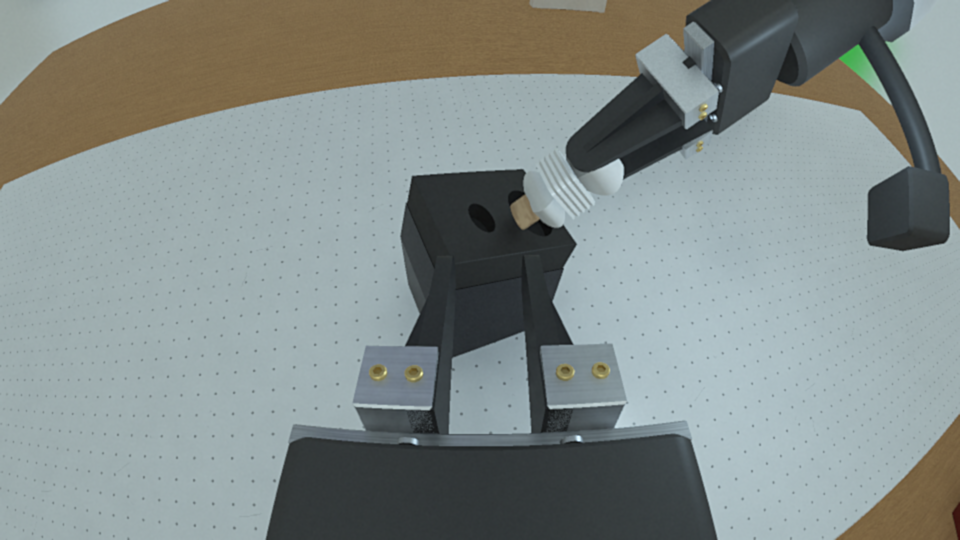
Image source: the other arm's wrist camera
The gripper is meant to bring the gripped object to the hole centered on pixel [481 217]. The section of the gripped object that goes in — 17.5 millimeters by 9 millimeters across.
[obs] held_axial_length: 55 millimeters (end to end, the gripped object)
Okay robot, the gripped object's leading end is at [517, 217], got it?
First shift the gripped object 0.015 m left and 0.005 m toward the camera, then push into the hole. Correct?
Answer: No. Tilt the gripped object's tail end 31 degrees left and 21 degrees toward the camera, pivoting on its tip. Roll it 17 degrees counterclockwise, as seen from its tail end. Then make that move, and guide it straight in.

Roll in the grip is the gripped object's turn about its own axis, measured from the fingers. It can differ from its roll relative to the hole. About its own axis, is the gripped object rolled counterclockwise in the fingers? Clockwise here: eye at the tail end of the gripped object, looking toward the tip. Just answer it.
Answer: No

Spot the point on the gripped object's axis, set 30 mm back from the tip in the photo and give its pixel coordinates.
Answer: [568, 180]

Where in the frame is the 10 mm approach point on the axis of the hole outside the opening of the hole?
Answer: [487, 201]

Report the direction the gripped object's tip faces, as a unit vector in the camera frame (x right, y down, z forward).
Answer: [-0.77, 0.53, 0.34]

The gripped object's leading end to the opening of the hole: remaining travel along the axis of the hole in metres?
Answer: 0.004 m

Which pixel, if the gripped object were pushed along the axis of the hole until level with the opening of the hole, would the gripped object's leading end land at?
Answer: [514, 223]
